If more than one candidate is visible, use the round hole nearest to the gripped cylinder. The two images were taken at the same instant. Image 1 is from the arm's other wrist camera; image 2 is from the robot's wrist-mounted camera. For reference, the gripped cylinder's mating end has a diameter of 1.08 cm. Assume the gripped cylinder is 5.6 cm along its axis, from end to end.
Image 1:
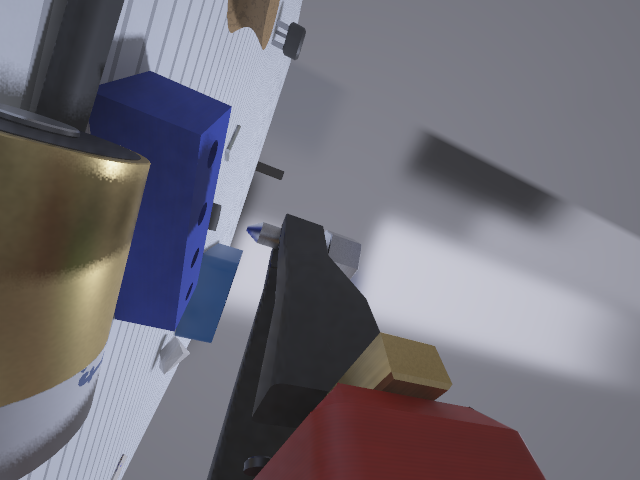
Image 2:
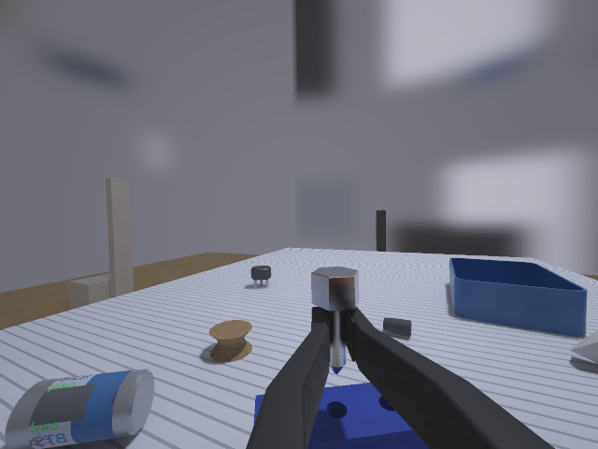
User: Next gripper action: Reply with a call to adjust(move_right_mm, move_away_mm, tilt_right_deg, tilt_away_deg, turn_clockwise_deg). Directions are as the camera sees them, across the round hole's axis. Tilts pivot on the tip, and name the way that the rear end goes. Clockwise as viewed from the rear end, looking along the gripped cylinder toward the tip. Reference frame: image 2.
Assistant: adjust(0.0, -0.2, 0, 0, 0)
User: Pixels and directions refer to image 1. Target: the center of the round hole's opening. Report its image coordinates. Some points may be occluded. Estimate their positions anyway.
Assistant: (202, 214)
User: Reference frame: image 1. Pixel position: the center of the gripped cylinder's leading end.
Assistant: (247, 228)
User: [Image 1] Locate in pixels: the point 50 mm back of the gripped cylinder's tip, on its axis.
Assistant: (339, 258)
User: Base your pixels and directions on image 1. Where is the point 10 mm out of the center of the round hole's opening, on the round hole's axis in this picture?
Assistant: (224, 221)
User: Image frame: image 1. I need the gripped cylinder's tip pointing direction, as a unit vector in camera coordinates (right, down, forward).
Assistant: [-0.92, -0.31, -0.25]
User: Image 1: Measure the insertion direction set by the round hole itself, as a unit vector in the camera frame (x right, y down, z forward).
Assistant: [-0.92, -0.31, -0.25]
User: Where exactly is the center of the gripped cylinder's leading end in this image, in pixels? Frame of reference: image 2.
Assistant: (336, 372)
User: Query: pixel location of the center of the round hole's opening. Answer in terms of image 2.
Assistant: (336, 409)
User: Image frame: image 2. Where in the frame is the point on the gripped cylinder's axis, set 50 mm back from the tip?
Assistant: (335, 282)
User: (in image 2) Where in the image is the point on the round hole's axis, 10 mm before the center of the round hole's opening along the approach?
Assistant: (336, 391)
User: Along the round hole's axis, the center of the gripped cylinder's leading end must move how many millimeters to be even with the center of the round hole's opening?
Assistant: 20.8 mm
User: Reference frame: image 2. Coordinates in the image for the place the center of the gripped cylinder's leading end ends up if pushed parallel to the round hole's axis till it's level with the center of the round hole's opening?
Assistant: (336, 409)
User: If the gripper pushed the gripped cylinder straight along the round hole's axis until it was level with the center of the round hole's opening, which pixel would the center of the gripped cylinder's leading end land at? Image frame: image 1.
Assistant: (202, 213)
